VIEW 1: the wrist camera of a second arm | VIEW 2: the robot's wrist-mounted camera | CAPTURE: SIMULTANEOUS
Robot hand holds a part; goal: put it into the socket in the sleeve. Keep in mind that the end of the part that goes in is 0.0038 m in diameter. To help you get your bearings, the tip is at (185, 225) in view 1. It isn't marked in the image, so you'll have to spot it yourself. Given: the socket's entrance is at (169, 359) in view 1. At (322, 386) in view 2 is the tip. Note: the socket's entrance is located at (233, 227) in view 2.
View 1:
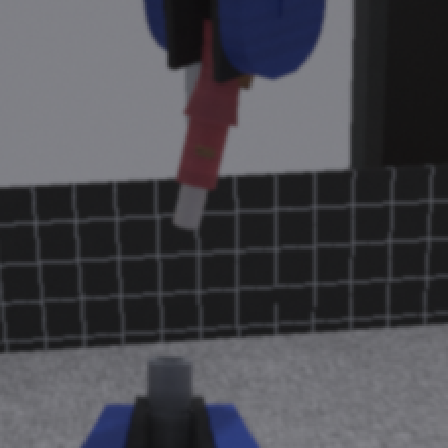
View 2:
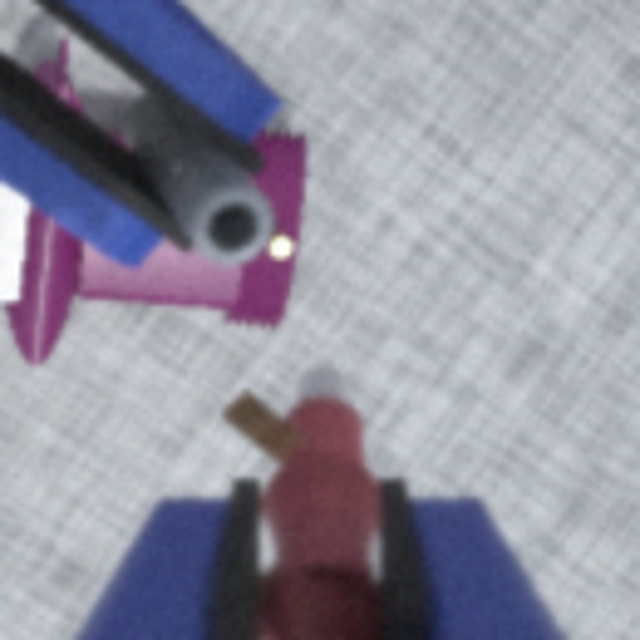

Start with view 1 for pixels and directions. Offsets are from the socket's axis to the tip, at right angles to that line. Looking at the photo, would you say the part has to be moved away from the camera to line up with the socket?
No

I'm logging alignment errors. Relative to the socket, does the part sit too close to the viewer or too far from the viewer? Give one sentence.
It sits too far from the viewer.

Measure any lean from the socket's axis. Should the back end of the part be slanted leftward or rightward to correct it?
It should be slanted leftward.

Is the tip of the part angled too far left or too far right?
Too far left

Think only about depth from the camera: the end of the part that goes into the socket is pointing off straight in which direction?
Away from the camera

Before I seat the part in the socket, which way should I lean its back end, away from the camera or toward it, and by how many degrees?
Away from the camera, by 13 degrees.

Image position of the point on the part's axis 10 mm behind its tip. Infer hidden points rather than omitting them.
(200, 160)

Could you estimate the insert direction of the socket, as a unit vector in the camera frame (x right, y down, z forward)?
[0.00, 0.99, 0.13]

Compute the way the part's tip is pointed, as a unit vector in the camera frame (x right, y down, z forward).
[-0.22, 0.92, 0.34]

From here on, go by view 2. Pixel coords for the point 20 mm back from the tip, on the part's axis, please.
(323, 538)

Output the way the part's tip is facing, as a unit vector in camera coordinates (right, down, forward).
[0.00, -0.48, 0.88]

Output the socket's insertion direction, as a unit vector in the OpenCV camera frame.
[-0.31, -0.45, 0.84]

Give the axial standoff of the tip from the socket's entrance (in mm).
19.9 mm

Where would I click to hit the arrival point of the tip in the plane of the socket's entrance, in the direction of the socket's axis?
(246, 273)

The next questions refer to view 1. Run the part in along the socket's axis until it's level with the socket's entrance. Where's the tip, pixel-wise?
(185, 355)
